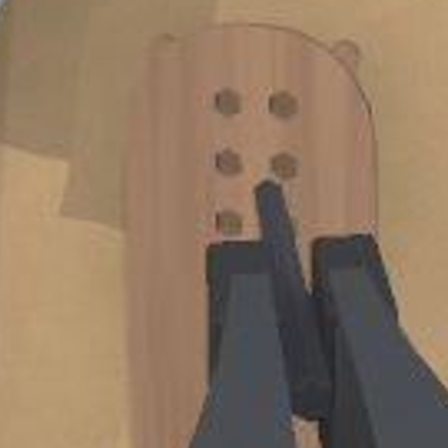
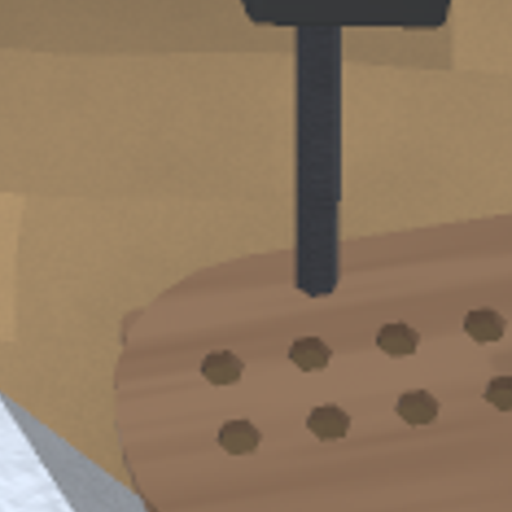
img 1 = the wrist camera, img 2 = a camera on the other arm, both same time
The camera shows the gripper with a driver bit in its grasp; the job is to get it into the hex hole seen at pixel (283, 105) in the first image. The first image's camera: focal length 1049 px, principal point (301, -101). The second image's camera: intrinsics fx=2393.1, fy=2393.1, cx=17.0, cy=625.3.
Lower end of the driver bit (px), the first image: (267, 193)
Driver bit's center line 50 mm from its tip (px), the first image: (303, 362)
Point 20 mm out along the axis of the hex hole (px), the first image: (252, 141)
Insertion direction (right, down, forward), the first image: [0.20, -0.07, 0.98]
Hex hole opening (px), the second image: (222, 368)
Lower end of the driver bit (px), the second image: (317, 286)
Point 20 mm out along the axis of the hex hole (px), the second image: (227, 260)
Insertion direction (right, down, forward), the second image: [0.05, 0.48, 0.88]
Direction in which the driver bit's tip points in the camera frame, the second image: [0.08, 0.72, 0.69]
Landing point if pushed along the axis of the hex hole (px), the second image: (310, 351)
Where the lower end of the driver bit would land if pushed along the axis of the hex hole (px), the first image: (285, 167)
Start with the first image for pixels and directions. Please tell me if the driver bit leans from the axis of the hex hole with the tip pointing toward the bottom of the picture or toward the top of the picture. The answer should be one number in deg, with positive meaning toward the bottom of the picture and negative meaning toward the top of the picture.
0
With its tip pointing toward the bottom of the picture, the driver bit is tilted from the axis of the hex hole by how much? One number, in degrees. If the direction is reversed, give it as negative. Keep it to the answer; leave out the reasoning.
0
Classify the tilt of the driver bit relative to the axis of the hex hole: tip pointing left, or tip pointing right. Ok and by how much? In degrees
Left, 18 degrees
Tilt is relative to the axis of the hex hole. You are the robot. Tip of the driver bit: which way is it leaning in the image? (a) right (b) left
b
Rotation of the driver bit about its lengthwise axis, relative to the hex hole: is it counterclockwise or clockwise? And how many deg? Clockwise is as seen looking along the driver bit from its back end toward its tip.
0 degrees
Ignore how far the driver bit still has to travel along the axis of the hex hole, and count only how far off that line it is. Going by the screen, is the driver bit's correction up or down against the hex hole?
The correction is up on the screen.
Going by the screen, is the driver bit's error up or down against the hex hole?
The error is down on the screen.
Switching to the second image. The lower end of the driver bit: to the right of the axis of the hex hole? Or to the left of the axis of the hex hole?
Right
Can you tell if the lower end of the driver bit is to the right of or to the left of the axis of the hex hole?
Right
